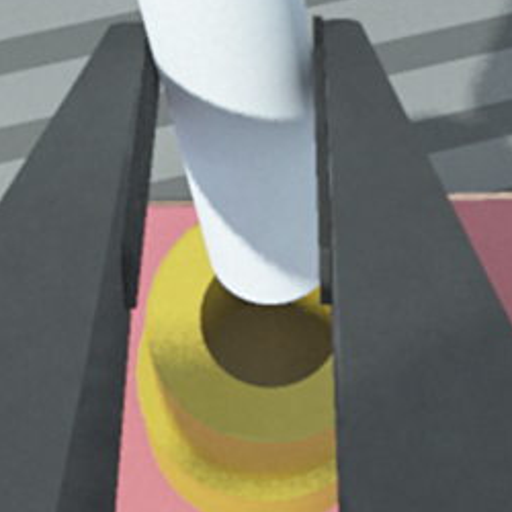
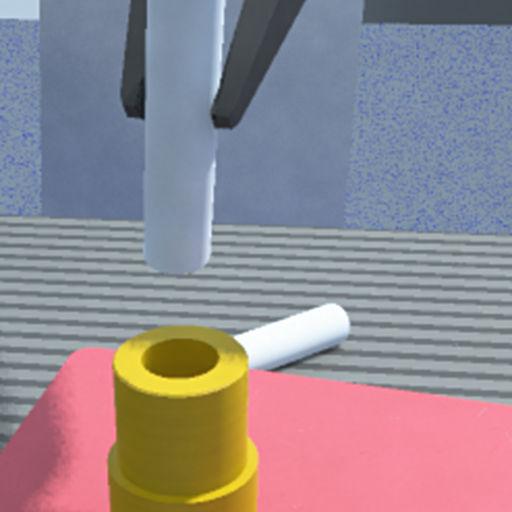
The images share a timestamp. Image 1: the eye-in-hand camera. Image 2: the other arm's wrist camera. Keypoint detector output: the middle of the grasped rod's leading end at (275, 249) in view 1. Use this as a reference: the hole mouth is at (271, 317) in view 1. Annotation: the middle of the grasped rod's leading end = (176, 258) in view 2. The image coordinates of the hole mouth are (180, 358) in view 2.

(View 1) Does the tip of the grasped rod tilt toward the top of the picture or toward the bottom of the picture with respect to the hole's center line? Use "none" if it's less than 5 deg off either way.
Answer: Down
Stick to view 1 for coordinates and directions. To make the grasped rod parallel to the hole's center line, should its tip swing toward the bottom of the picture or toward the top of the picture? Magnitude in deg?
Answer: 9 deg up
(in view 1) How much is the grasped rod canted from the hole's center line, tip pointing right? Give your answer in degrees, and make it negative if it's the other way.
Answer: 6
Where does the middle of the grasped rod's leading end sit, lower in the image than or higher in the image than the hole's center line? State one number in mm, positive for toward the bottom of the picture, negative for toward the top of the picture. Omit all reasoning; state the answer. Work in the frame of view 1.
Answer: -0.8
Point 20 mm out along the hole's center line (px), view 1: (274, 259)
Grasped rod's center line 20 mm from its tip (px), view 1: (251, 138)
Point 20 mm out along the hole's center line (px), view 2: (178, 258)
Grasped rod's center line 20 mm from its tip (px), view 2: (180, 160)
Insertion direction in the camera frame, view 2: [0.09, 0.78, 0.61]
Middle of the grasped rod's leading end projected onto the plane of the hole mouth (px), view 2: (178, 360)
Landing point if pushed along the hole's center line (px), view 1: (271, 309)
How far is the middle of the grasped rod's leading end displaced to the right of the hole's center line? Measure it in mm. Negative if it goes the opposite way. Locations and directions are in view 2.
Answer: -0.3
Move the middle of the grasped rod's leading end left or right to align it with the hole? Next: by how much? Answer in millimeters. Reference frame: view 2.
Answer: 0.3 mm right
